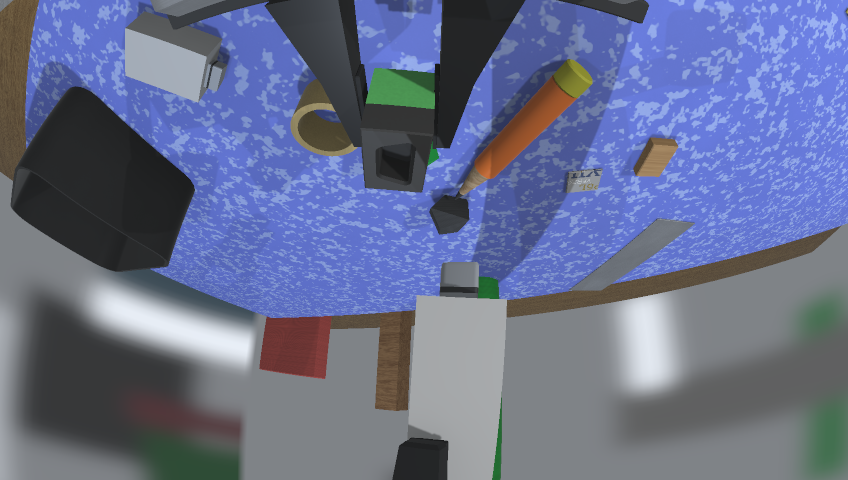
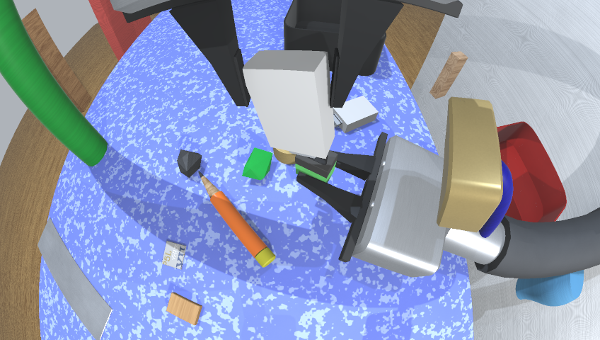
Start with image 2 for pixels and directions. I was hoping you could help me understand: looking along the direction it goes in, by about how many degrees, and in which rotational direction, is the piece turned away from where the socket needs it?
8° counterclockwise

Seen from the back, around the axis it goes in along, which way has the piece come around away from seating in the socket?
Counterclockwise

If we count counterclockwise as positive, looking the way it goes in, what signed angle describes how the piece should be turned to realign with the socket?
-8°

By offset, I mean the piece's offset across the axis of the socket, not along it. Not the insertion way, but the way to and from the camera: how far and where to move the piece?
14.6 mm farther from the camera

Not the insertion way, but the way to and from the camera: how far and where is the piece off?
14.6 mm too close to the camera

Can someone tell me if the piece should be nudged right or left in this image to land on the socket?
It should be nudged right.

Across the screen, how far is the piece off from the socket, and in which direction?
7.7 mm to the left

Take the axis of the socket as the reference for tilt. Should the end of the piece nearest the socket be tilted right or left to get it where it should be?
left

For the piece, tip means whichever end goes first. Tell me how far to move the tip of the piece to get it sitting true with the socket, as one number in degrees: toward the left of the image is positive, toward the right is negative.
9°

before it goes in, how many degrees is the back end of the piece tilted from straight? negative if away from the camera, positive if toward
-4°

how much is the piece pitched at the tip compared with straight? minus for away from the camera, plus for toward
+4°

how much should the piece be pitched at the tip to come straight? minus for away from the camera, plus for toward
-4°
